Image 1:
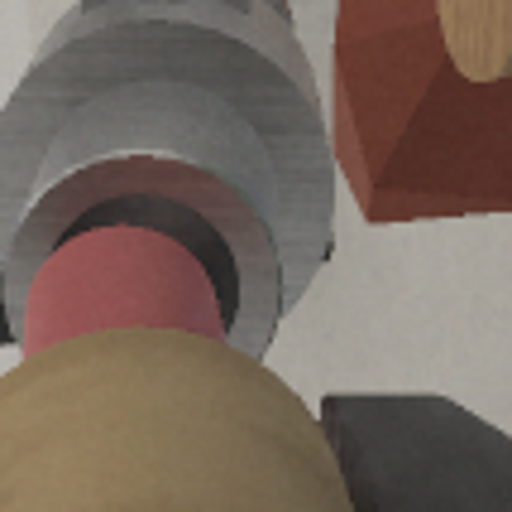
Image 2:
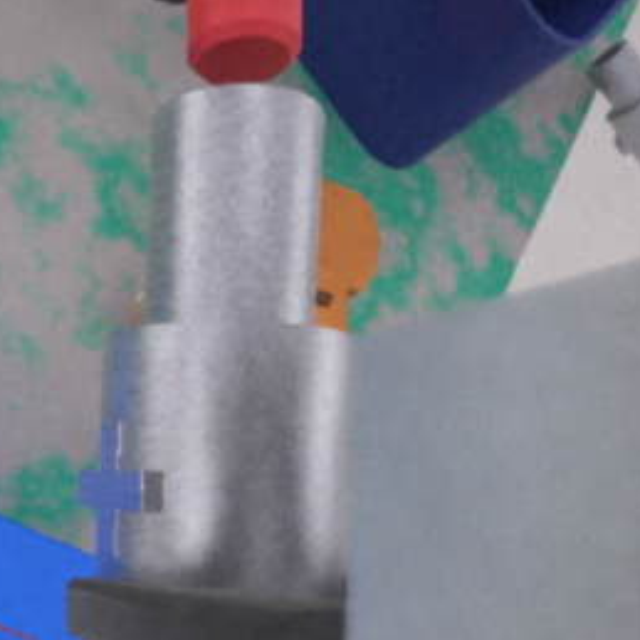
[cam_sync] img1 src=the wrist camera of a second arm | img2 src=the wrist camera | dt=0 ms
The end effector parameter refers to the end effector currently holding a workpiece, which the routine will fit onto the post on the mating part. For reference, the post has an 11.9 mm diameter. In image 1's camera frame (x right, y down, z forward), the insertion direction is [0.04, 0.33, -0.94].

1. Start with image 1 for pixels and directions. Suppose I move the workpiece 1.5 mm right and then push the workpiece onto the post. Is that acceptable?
Not yet. That move goes the wrong way. Tilt the workpiece's back end 5° left, pivoting on its leading end. Shift the workpiece 1.5 mm left. Then push it straight on.
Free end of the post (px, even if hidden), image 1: [121, 314]
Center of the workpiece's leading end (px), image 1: [142, 290]
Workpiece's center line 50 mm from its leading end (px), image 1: [170, 126]
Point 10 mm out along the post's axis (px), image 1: [117, 267]
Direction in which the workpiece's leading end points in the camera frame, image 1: [-0.05, 0.33, -0.94]
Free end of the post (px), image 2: [243, 63]
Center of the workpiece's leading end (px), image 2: [235, 120]
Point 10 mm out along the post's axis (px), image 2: [243, 157]
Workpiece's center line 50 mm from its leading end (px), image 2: [215, 582]
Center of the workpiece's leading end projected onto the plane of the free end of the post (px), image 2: [235, 70]
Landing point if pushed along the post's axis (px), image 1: [145, 316]
